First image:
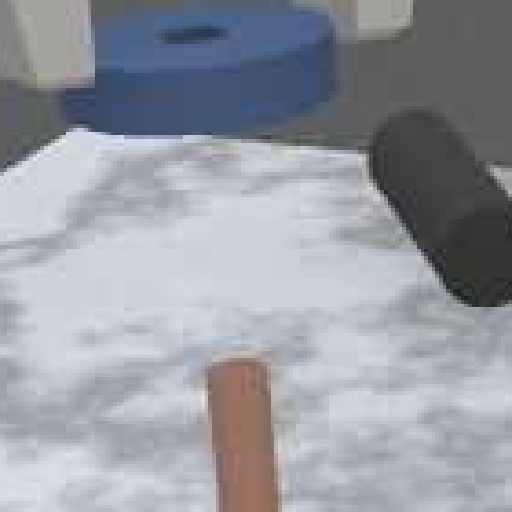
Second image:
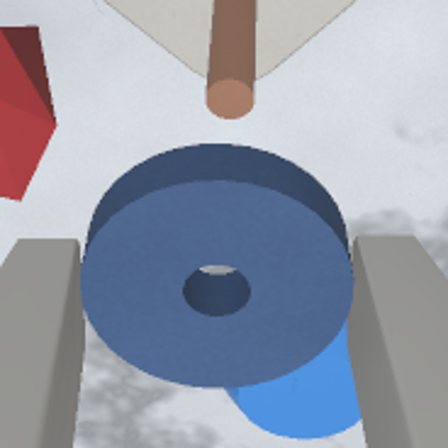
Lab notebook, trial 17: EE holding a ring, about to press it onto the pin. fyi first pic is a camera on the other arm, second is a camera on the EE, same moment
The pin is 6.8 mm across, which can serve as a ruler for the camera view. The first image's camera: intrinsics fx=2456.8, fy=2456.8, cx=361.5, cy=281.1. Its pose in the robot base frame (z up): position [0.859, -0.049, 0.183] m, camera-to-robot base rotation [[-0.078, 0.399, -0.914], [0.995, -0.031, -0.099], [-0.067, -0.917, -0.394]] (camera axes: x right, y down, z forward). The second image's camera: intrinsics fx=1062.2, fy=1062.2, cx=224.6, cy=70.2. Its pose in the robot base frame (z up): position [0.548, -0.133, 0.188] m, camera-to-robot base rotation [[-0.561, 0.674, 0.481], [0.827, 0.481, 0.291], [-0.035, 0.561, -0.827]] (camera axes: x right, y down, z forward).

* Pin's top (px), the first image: (236, 371)
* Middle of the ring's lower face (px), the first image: (199, 98)
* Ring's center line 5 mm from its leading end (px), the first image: (195, 51)
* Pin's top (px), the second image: (229, 99)
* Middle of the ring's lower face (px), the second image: (217, 249)
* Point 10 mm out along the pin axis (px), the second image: (227, 145)
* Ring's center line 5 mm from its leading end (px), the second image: (217, 279)
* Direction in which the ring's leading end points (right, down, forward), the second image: [0.01, -0.51, 0.86]
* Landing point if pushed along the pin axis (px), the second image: (226, 89)
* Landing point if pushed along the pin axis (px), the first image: (226, 367)

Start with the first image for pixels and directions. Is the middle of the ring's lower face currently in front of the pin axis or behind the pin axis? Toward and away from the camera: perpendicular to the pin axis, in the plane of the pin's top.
Behind

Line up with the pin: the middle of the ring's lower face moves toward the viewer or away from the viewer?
Toward

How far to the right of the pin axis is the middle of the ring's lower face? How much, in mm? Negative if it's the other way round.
-1.1

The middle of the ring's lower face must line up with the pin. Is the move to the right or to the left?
Right

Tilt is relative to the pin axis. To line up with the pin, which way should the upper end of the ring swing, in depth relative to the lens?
Toward the lens

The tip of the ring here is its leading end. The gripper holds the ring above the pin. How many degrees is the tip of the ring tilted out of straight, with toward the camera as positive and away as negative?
+4.1°

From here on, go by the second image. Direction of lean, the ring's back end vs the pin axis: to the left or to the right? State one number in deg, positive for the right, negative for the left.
1.5
